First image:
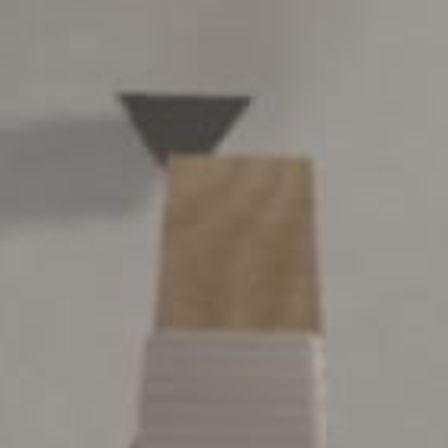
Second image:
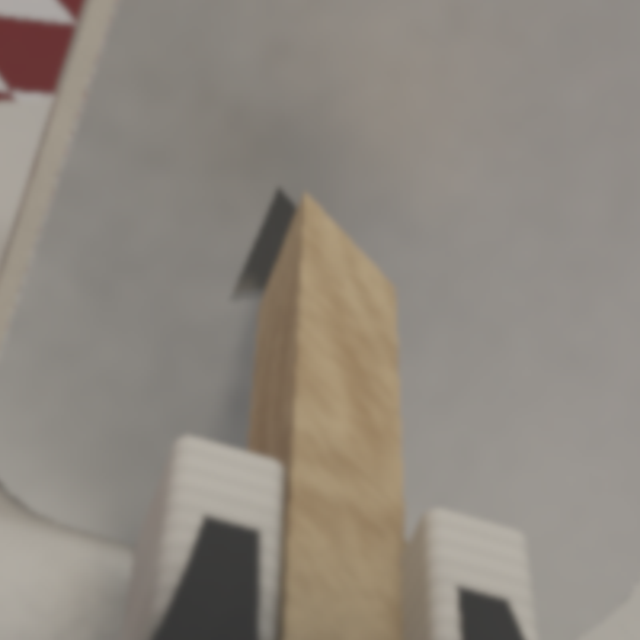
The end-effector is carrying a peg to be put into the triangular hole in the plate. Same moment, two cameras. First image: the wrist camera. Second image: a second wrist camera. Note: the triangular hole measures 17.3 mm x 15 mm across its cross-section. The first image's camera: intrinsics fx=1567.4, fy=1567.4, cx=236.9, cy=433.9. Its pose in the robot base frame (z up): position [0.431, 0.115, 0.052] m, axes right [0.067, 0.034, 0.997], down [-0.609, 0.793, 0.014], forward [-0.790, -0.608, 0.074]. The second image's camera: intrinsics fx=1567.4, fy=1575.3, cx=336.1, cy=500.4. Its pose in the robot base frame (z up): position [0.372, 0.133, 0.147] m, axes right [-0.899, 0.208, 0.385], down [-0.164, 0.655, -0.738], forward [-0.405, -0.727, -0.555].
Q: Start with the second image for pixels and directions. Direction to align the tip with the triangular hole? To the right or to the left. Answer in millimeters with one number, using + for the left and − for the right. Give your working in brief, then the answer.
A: Tip at x=319, y=263, triangular hole at x=290, y=257
Gap along the axis ≈ 11.6 mm
Pushed straight in, it lands at x=317, y=216
Its miss has a component of 28.5 px to the right
Scale that way ≈ 8.04 px/mm
Offset = 28.5 / 8.04 = 3.5 mm
Answer: 3.5
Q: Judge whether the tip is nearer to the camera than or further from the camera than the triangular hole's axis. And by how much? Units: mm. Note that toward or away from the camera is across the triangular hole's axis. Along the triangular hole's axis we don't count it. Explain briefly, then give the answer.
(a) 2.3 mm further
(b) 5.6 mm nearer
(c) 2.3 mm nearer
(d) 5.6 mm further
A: The second image: tip at x=319, y=263, triangular hole at x=290, y=257
The first image: tip at x=239, y=191, triangular hole at x=181, y=131
Let g be the gap along the axis, d the offset away from the second image's camera, and s the offset to the right in the second image
s ≈ 3.5 mm
In the second image it looks 0.7 mm out along the axis: 0.49 g + 0.87 d - 0.02 s = 0.7
In the first image it looks 6.5 mm across the axis (right is positive): -0.94 d + 0.35 s = 6.5
Solving: g = 11.5 mm, d = -5.6 mm
Answer: b
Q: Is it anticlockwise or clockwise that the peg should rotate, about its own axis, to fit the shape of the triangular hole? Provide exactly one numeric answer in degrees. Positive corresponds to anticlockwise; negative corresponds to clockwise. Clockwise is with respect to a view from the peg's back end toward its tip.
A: -3
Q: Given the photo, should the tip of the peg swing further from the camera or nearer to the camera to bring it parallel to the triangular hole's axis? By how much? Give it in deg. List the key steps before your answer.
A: Tip at x=319, y=263
50 mm back along its center line: x=311, y=549
If it were straight, that would be at x=335, y=532
The difference has a component of 16.5 px further from the camera
At about 8.39 px/mm, that's 16.5 / 8.39 = 2.0 mm
Its back end leans asin(2.0 / 50) = 2° that way, so its tip points nearer to the camera
Answer: 2 degrees further
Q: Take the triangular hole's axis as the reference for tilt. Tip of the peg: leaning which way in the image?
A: Right
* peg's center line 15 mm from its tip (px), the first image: x=238, y=263
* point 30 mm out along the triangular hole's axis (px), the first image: x=187, y=276
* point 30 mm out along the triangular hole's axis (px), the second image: x=294, y=392
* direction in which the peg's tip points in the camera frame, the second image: [0.01, -0.65, 0.76]
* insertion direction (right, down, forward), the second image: [-0.04, -0.61, 0.79]
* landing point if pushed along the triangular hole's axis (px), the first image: x=234, y=139
